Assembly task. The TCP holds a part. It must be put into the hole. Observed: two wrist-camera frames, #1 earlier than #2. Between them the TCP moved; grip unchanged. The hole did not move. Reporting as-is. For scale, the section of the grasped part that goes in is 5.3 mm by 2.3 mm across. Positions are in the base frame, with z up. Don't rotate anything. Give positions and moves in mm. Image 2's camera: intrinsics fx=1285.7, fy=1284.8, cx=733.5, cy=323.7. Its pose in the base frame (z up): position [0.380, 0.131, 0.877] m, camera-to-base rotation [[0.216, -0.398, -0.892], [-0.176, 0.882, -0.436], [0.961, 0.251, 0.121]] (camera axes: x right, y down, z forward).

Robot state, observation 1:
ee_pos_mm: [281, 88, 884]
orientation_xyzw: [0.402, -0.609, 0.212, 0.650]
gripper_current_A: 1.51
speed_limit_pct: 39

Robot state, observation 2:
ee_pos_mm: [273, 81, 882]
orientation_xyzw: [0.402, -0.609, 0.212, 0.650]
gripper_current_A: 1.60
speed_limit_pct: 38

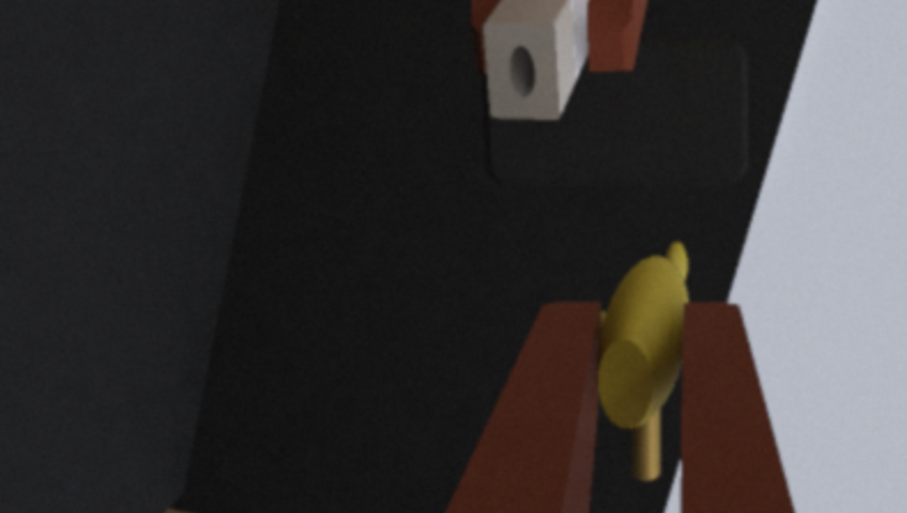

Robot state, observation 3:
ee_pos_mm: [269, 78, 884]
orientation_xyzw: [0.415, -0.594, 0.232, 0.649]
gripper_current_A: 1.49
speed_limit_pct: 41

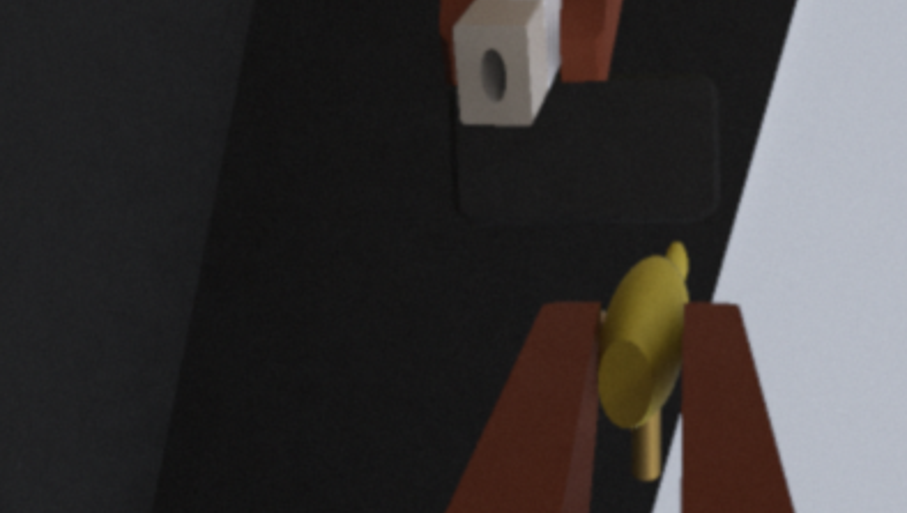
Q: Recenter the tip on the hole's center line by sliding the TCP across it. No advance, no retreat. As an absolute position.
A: [281, 69, 860]
